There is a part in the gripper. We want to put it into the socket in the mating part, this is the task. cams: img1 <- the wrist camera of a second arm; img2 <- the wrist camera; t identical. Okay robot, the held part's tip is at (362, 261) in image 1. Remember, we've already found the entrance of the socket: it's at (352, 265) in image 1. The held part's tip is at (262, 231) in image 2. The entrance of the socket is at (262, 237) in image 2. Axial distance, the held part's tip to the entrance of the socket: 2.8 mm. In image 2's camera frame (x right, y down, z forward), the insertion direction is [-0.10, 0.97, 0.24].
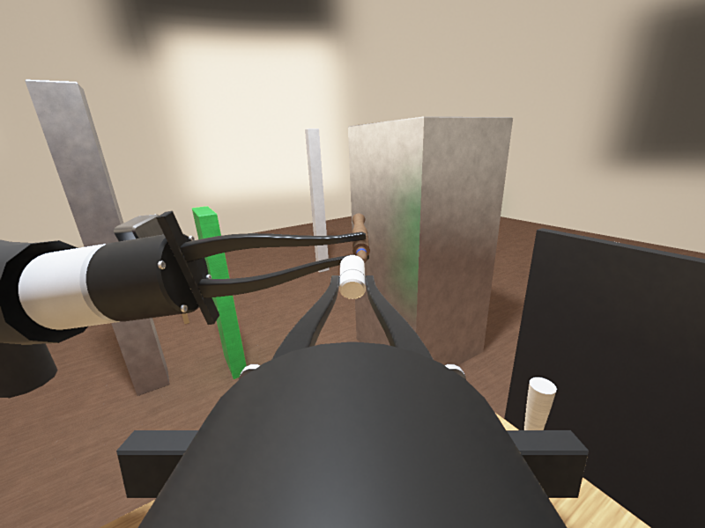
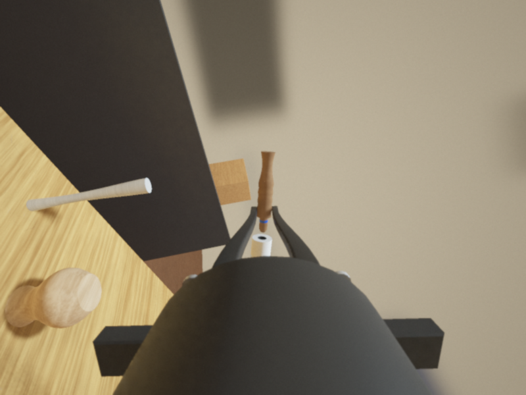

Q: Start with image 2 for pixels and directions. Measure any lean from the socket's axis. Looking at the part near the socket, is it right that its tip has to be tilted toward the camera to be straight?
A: Yes

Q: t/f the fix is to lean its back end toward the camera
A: false

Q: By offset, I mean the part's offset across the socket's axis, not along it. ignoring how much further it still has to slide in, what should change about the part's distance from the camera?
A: make it closer

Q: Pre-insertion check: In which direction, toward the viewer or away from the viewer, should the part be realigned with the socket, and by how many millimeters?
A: Toward the viewer, 6.3 mm

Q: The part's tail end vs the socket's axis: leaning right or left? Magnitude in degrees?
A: Left, 2°

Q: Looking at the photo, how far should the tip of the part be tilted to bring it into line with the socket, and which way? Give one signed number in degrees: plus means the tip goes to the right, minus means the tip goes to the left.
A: -2°
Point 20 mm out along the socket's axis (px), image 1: (352, 248)
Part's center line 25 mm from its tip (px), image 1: (360, 241)
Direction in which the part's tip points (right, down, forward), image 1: [0.02, 0.54, -0.84]
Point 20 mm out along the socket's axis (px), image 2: (264, 212)
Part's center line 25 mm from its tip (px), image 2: (264, 200)
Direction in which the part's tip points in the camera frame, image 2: [-0.06, 0.96, 0.27]
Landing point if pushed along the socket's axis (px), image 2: (262, 234)
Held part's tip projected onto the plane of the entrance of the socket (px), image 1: (362, 263)

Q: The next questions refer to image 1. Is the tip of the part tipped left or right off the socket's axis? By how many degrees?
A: Right, 1°
